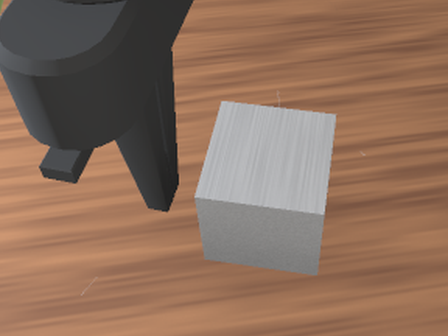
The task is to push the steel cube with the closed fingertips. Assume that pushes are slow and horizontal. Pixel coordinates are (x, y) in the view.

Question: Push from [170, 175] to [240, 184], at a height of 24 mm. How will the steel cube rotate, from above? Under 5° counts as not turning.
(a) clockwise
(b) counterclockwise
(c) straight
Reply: c
